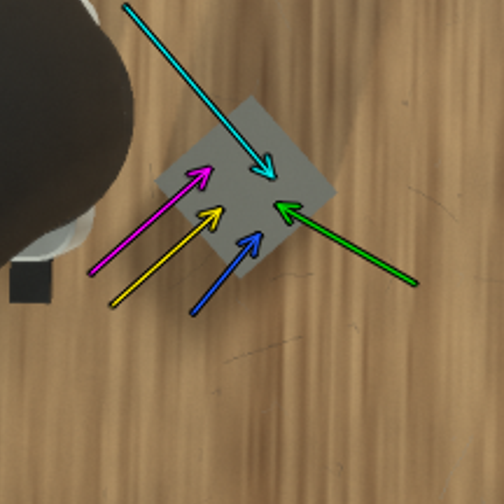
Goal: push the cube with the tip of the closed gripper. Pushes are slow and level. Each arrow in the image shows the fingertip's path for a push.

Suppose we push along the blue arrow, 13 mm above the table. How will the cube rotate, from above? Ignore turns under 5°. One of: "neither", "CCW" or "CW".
CCW
